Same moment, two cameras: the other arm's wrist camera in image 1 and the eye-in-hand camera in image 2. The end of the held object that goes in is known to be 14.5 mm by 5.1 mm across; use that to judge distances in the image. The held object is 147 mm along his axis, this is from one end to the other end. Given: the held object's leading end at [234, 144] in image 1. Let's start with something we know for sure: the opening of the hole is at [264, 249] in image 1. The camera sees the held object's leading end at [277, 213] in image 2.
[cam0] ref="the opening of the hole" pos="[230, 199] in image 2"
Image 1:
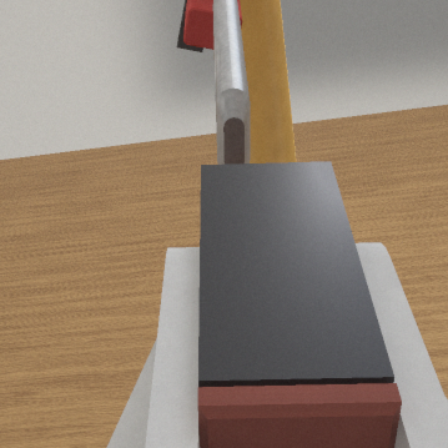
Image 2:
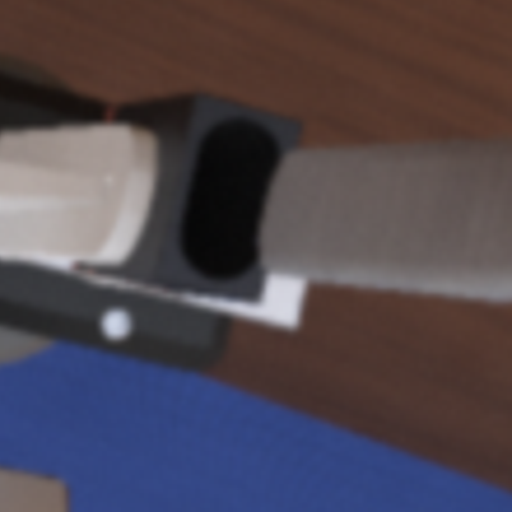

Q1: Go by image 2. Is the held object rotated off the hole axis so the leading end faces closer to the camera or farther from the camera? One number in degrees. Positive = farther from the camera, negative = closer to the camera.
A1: 0
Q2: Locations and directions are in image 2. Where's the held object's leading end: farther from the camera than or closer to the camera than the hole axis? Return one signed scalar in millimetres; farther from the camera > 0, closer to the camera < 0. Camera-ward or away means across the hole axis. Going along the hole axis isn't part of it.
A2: -3
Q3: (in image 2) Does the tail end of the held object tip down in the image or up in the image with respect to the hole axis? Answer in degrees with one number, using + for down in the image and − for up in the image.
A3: 0
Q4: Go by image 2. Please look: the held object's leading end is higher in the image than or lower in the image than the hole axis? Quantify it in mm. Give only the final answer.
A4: 2 mm lower
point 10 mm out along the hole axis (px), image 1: [259, 208]
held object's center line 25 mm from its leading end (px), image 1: [229, 81]
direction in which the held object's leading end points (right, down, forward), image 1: [-0.01, 0.57, -0.82]
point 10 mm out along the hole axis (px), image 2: [259, 198]
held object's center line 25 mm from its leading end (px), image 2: [368, 215]
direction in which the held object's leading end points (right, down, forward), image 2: [-0.26, -0.01, 0.97]
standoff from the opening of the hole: 25 mm
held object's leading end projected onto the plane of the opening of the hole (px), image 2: [204, 212]
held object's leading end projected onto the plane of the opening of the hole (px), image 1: [240, 233]
